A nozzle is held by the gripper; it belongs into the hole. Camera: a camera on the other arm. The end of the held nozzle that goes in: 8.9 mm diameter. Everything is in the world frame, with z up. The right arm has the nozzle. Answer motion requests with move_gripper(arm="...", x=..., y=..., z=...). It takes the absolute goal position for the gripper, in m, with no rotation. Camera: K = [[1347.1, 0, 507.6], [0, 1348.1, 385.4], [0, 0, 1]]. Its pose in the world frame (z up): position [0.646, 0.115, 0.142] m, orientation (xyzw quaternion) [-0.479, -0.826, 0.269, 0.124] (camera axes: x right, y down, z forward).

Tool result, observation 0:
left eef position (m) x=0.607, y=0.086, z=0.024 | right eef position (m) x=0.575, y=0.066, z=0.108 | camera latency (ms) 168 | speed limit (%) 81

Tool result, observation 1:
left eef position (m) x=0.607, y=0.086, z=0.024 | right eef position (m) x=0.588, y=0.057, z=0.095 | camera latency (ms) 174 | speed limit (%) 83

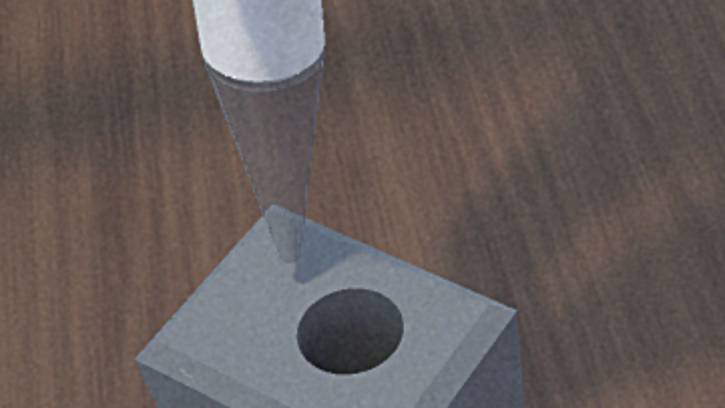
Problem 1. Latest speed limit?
83%
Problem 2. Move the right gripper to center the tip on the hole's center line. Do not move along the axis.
move_gripper(arm="right", x=0.590, y=0.064, z=0.095)
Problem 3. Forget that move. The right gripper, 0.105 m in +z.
move_gripper(arm="right", x=0.588, y=0.057, z=0.200)
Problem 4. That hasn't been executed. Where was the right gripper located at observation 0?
x=0.575, y=0.066, z=0.108
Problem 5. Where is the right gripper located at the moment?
x=0.588, y=0.057, z=0.095
